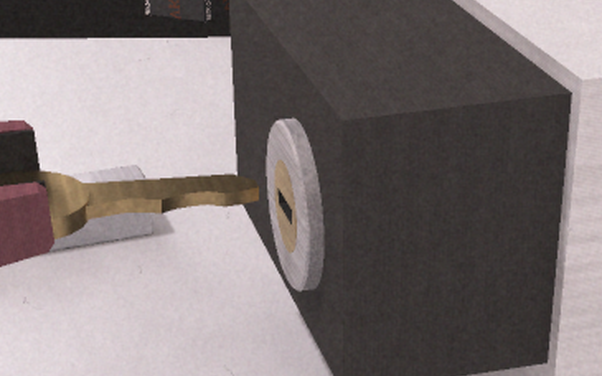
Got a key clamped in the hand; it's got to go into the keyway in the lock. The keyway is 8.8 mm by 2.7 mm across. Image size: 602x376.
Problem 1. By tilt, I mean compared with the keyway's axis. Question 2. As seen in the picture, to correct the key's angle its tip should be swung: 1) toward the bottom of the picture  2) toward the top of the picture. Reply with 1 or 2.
2

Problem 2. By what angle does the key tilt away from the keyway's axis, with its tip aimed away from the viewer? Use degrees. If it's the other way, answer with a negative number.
+2

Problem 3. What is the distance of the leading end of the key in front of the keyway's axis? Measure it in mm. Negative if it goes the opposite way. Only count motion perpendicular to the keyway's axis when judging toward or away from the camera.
+1.6
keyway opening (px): (285, 206)
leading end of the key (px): (257, 190)
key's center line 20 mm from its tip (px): (124, 199)
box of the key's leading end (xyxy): [255, 180, 259, 200]
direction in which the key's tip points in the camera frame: [0.98, -0.09, 0.18]
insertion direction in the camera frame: [0.98, -0.14, 0.14]
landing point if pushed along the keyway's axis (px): (285, 186)
